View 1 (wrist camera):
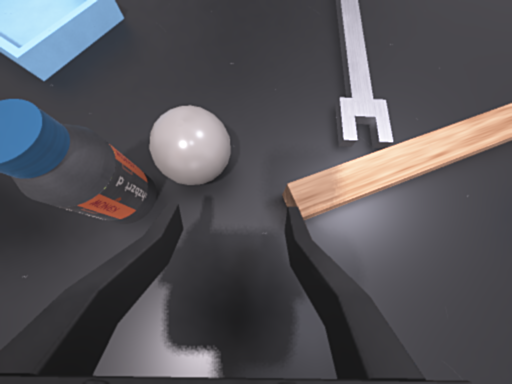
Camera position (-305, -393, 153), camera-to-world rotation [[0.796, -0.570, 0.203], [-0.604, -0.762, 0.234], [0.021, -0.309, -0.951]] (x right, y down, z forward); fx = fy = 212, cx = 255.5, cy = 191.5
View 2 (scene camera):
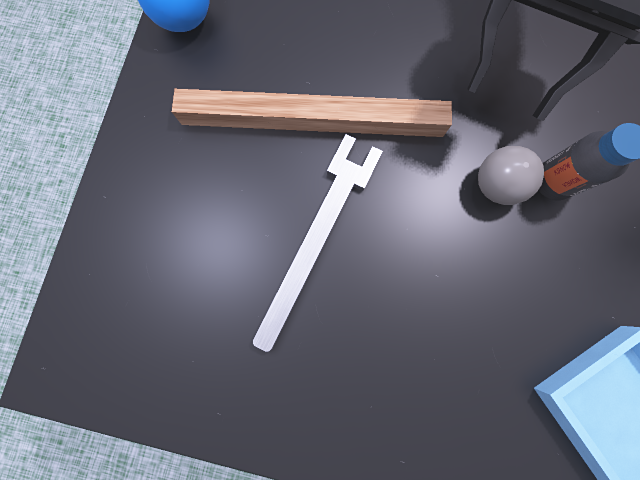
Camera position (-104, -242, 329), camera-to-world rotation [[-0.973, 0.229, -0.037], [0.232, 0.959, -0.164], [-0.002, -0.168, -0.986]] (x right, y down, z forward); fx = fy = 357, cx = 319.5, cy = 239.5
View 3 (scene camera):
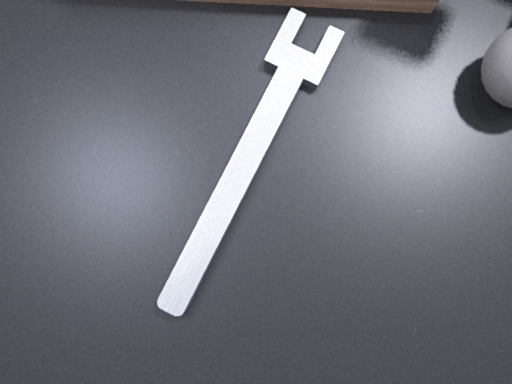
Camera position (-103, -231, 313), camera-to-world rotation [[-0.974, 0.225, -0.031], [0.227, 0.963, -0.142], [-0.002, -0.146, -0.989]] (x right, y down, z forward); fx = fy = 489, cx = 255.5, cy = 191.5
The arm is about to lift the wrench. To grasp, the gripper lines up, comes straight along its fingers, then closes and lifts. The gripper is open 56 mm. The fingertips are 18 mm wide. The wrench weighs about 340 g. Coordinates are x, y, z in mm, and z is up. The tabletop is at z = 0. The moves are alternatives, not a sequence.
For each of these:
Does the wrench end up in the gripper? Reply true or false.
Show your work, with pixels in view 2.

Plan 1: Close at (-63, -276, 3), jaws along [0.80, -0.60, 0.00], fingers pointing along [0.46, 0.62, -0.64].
Open fingertips: (240, 262) and (296, 286)
Their height above the table: 3 mm
Way in: a finger hits the wrench at (311, 265).
Answer: false

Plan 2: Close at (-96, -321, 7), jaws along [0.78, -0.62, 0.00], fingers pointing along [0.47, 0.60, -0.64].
Open fingertips: (265, 206) and (319, 231)
Their height above the table: 7 mm
Way in: a finger hits the wrench at (332, 216).
Answer: false

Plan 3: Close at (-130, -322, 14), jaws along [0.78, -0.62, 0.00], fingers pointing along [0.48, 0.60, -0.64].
Open fingertips: (300, 195) and (356, 220)
Their height above the table: 14 mm
Way in: clear.
The fingers overlap it by 5 mm from their tips.
Width at the pads: 17 mm
Once gripped, the pads press on it head-on.
Weight: about 340 g
Center of mass: (319, 232)
The pads can hold that.
Answer: true

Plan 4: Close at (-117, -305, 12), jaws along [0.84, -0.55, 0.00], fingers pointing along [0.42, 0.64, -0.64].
Open fingertips: (289, 218) and (347, 239)
Their height above the table: 12 mm
Way in: clear.
The fingers overlap it by 8 mm from their tips.
Width at the pads: 18 mm
Once gripped, the pads press on it about 10° from head-on.
Weight: about 340 g
Center of mass: (319, 232)
The pads can hold that.
Answer: true

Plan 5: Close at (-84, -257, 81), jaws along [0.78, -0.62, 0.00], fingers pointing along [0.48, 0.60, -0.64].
Open fingertips: (251, 269) and (325, 303)
Their height above the table: 81 mm
Way in: clear.
Between the pads: nothing. They close 84 mm to the side of it.
Answer: false

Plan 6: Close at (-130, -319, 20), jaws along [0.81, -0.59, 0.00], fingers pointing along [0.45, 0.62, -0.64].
Open fingertips: (300, 197) and (358, 221)
Their height above the table: 20 mm
Way in: clear.
Between the pads: nothing. They close 4 mm to the side of it.
Answer: false
